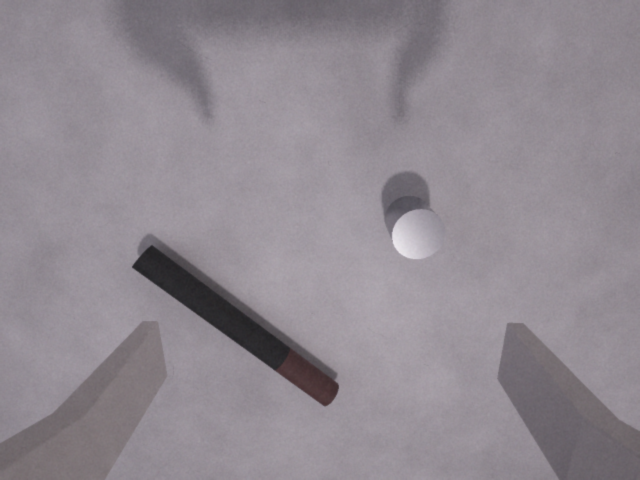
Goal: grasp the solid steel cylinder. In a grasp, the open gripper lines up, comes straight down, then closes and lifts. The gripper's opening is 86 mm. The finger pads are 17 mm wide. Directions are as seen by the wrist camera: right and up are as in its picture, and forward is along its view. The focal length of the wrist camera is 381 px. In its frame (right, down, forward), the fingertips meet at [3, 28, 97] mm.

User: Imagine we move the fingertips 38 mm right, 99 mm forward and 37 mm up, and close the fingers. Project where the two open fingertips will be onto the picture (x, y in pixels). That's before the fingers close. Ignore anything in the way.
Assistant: [315, 222] and [484, 222]

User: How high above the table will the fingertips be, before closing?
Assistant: 13 mm

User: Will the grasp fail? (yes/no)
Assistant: no

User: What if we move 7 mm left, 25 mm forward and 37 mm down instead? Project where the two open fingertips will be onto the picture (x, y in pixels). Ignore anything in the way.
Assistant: [172, 442] and [441, 446]

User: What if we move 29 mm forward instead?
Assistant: [198, 324] and [459, 326]

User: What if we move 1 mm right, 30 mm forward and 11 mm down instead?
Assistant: [202, 355] and [462, 357]
